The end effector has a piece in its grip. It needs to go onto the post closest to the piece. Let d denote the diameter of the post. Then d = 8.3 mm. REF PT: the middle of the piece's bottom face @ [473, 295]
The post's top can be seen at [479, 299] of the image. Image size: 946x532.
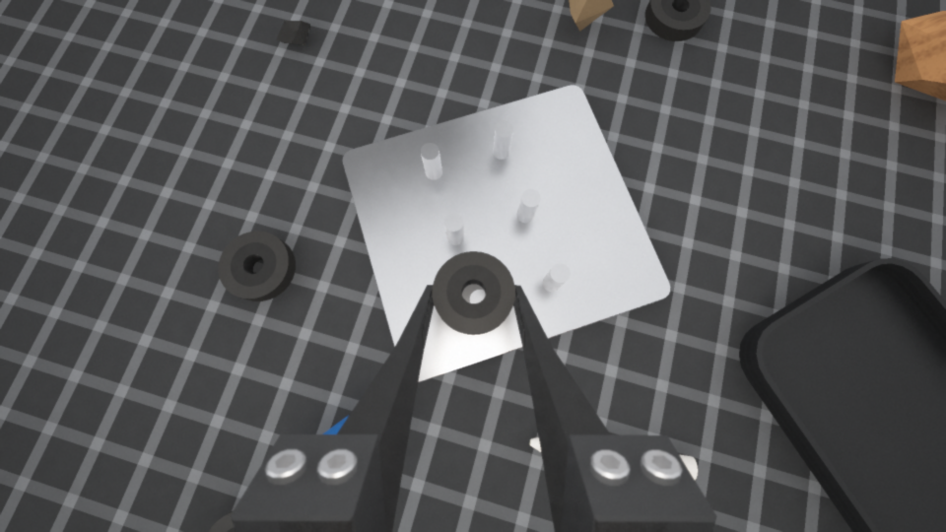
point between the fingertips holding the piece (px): [473, 290]
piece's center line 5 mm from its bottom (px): [473, 293]
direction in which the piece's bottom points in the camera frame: [0.00, 0.24, 0.97]
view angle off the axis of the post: 9°
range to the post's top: 17.5 cm
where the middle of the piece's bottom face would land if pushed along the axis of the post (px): [473, 295]
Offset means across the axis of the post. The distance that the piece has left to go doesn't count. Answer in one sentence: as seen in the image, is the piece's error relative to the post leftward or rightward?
Its error is leftward.
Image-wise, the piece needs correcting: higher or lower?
Lower
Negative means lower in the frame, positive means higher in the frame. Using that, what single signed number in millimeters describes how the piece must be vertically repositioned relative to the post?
-1.6 mm
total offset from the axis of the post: 3.0 mm
